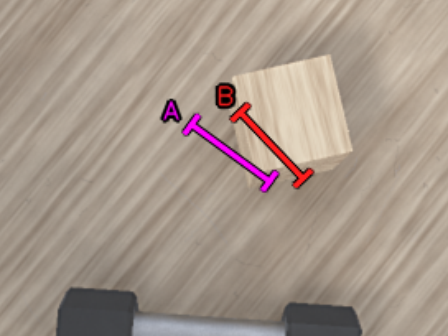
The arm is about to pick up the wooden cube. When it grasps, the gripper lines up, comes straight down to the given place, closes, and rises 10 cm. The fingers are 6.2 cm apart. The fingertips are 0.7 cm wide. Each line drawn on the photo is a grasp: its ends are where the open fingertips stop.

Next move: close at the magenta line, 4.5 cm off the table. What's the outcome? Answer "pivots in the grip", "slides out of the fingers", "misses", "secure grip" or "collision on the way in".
slides out of the fingers
